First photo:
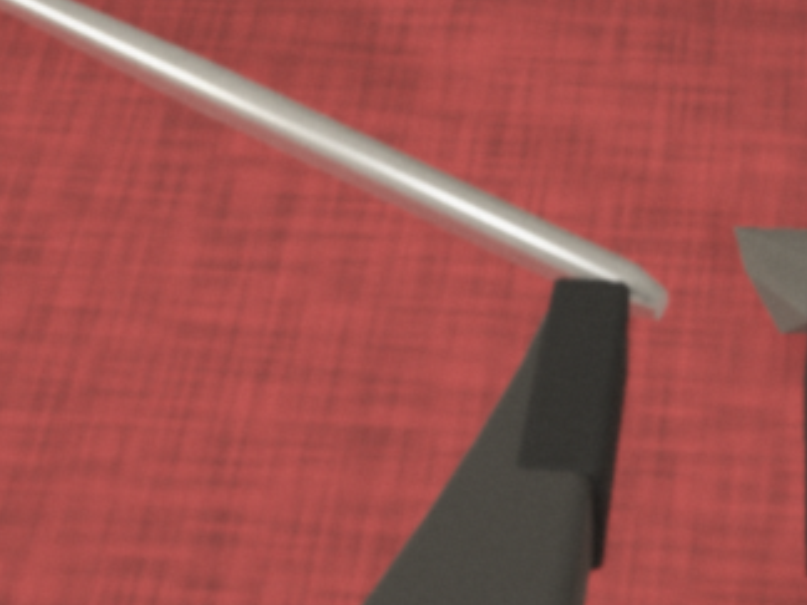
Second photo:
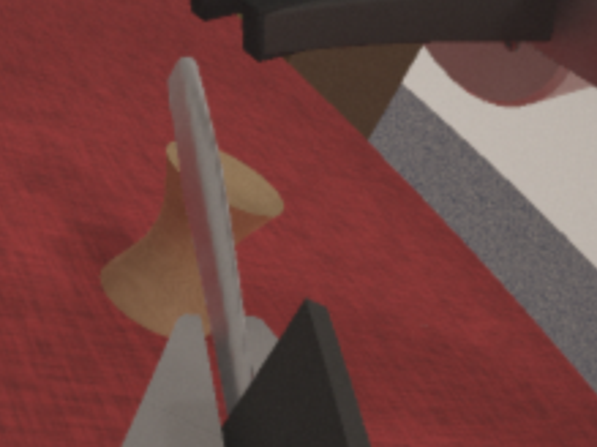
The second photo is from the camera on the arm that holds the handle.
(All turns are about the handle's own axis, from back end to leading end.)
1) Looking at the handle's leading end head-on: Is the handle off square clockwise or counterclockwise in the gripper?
counterclockwise
